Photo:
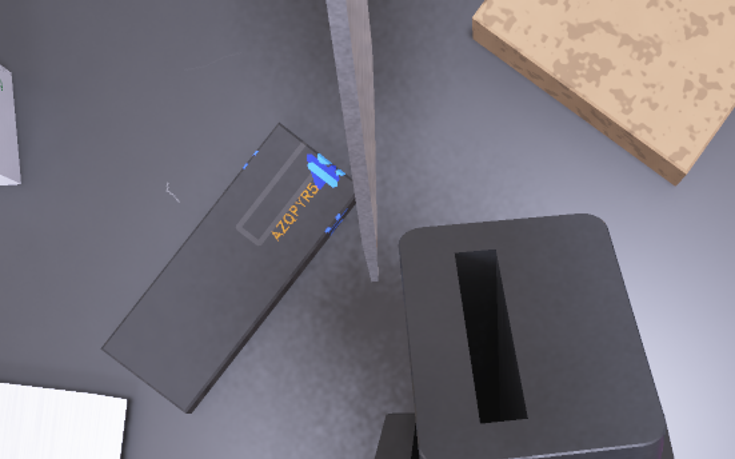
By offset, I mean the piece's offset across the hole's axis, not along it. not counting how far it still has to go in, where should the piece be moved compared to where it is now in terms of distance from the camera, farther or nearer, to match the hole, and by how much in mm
nearer, 7.5 mm
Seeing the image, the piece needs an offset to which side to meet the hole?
The right
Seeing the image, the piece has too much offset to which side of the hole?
The left
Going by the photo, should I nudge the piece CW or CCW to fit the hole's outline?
Nudge it 3° CCW.
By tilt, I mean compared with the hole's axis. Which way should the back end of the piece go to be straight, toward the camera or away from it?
Away from the camera, by 17°.
